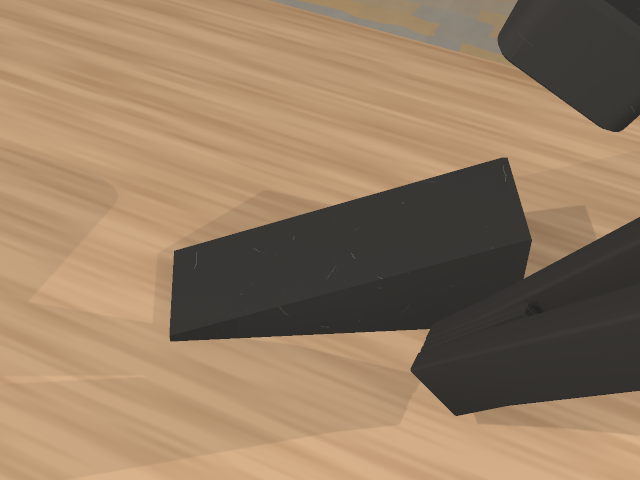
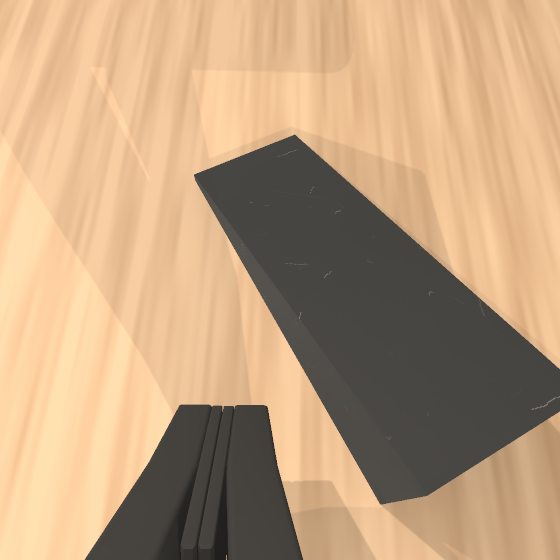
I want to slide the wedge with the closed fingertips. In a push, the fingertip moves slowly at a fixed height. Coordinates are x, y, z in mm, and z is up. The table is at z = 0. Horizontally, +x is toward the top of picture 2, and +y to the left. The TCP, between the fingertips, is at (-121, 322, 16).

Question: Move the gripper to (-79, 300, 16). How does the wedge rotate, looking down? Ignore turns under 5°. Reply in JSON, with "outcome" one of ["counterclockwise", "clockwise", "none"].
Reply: {"outcome": "clockwise"}

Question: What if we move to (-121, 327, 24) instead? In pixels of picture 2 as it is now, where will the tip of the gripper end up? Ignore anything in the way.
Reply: (199, 440)
